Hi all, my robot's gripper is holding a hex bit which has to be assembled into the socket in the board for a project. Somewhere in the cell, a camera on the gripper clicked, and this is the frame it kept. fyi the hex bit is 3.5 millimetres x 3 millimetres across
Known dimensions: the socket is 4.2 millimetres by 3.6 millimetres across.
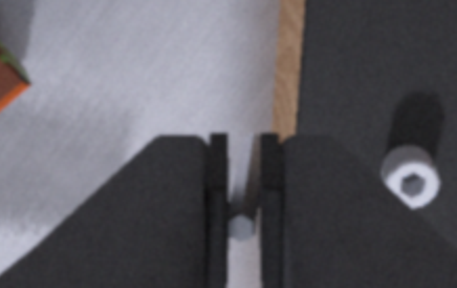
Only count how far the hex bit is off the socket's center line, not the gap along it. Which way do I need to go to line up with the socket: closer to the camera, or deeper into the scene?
Deeper into the scene.

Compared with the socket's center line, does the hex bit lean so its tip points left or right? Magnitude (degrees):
2 degrees right

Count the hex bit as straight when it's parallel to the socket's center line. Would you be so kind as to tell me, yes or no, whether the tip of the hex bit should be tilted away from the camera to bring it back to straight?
No

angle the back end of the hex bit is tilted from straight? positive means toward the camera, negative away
+9°

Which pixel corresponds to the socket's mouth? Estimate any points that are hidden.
(413, 185)

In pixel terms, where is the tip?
(253, 144)

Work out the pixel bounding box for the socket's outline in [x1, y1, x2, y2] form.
[400, 173, 425, 196]

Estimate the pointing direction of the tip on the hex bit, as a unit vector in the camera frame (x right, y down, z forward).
[0.06, -0.21, 0.98]

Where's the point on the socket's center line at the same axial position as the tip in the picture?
(424, 214)

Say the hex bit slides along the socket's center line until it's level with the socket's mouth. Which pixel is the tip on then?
(251, 118)

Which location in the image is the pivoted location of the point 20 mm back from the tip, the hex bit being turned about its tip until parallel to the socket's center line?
(259, 218)
